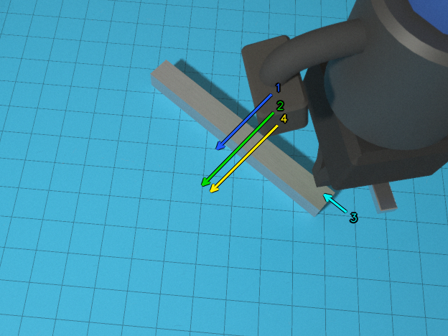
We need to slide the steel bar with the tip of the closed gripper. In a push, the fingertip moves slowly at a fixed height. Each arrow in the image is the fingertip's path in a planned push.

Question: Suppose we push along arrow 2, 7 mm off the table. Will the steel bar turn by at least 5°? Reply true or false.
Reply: true
